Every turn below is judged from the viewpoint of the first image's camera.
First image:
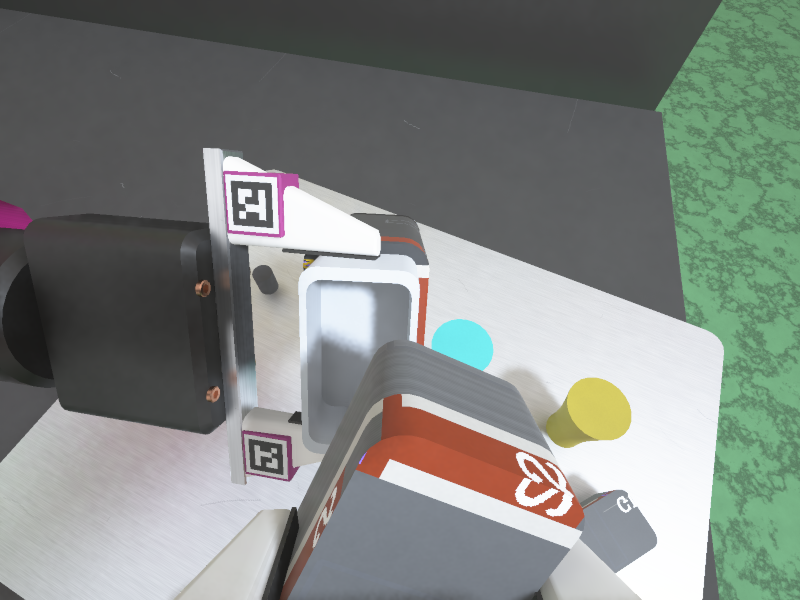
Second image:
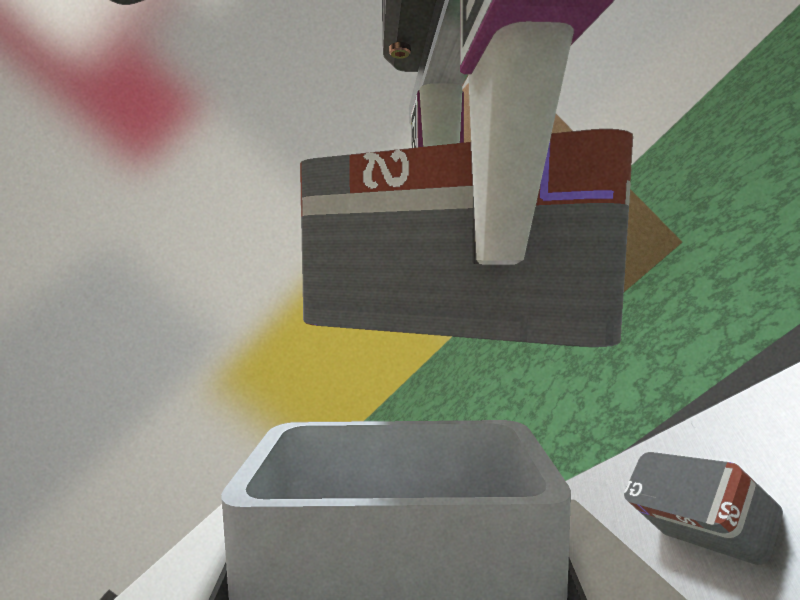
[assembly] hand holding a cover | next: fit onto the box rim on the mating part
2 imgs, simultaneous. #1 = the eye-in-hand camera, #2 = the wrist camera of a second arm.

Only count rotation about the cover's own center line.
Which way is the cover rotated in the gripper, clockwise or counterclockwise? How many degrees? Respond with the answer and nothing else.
27.0° clockwise

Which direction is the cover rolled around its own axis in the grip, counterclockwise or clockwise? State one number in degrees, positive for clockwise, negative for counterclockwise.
27.0
